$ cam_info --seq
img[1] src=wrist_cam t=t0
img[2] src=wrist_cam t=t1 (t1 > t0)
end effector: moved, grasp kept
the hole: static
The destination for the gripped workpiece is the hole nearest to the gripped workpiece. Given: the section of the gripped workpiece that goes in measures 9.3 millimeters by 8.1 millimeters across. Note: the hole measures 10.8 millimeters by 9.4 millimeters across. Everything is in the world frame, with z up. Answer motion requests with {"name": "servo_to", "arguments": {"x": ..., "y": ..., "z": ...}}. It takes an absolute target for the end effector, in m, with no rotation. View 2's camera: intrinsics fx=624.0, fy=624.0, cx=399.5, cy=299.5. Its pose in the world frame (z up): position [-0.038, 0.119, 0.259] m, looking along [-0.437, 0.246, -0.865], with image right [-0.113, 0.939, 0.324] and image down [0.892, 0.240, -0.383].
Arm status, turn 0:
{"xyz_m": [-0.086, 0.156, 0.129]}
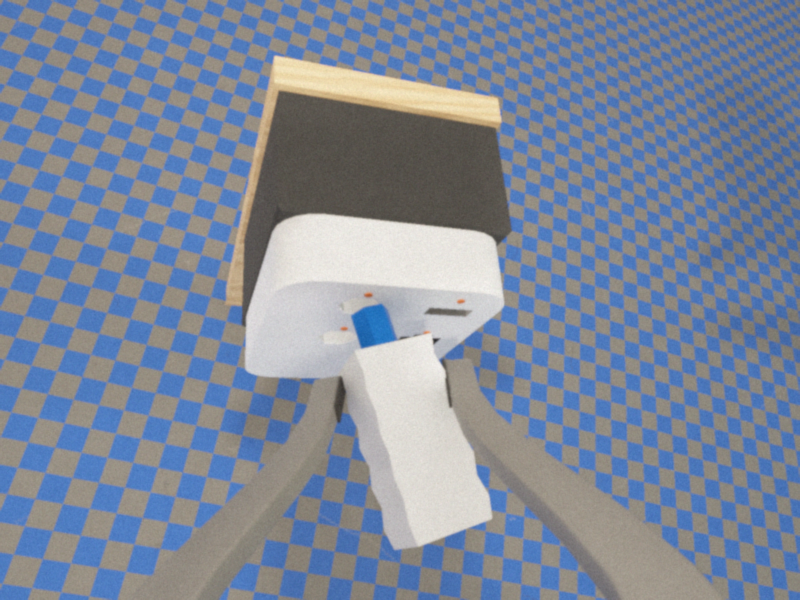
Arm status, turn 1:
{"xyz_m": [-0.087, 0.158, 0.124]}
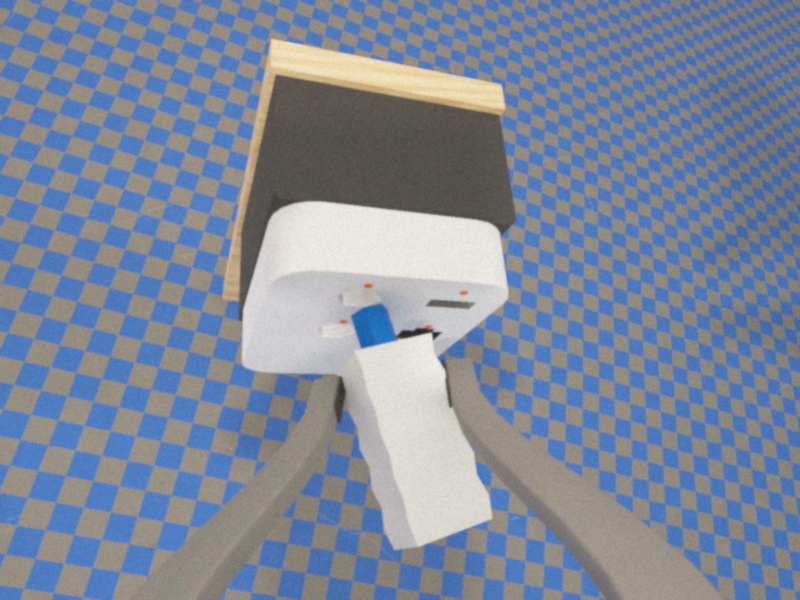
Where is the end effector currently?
[-0.087, 0.158, 0.124]
